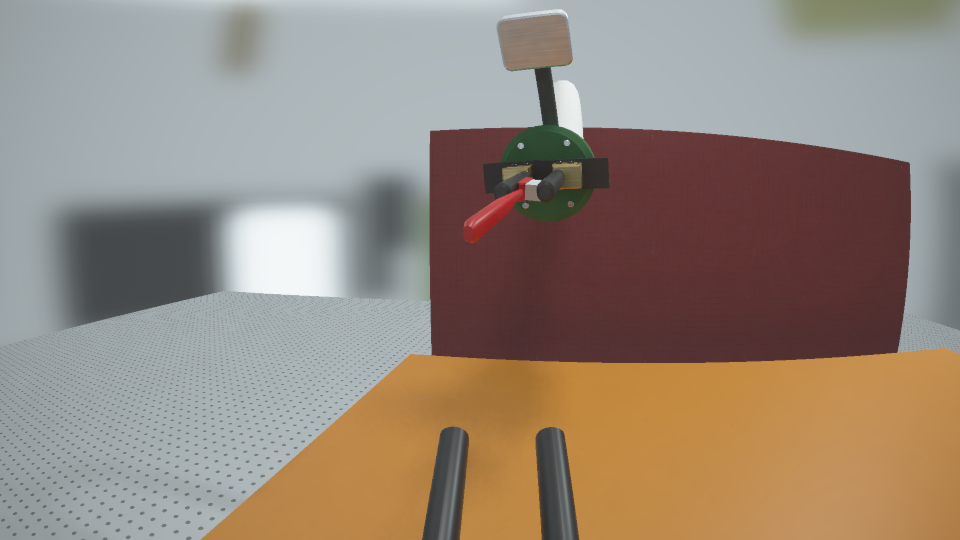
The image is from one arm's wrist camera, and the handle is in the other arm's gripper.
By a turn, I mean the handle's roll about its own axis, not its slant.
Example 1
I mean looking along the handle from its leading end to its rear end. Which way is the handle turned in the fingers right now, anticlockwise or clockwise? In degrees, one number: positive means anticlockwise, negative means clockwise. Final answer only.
-8
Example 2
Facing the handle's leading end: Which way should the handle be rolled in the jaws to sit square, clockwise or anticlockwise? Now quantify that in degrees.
8 deg anticlockwise
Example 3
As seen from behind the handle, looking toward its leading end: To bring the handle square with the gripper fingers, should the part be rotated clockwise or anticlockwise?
Clockwise
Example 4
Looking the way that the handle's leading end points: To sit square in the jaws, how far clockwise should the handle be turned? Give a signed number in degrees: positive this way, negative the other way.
8
